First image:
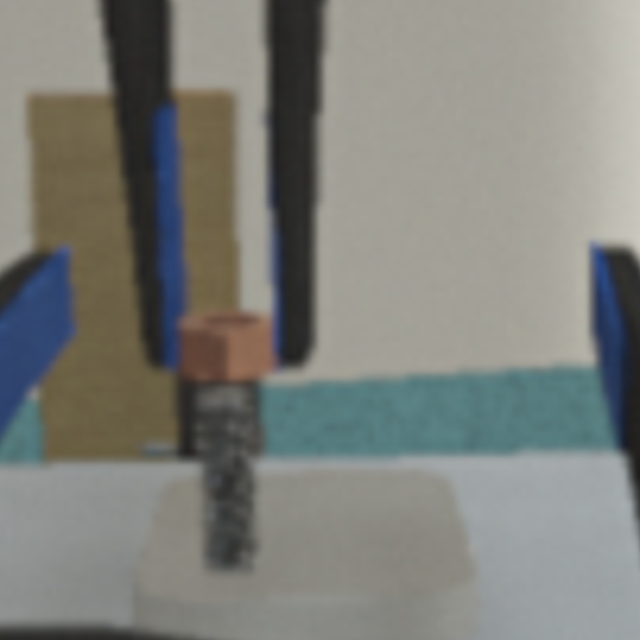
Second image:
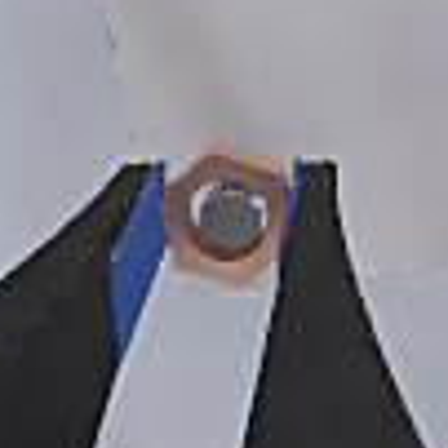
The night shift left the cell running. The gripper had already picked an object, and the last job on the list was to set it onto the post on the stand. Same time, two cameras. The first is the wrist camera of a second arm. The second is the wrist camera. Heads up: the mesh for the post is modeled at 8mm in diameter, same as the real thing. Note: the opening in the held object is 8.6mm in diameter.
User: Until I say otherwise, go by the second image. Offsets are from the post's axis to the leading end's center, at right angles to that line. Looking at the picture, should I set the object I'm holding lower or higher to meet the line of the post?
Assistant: lower
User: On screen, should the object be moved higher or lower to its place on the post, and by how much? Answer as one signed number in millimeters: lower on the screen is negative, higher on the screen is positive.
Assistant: -2.7 mm
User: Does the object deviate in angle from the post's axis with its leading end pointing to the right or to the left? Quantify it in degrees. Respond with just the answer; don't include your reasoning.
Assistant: 0°
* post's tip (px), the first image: (224, 393)
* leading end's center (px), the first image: (230, 369)
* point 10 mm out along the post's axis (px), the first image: (222, 319)
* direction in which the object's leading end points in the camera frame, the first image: [0.01, 0.98, 0.19]
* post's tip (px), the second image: (231, 226)
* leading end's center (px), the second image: (231, 206)
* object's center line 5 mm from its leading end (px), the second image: (227, 217)
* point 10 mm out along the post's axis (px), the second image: (223, 246)
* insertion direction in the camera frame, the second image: [-0.01, -0.19, 0.98]
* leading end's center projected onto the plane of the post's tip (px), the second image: (233, 202)
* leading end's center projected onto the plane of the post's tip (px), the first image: (230, 388)
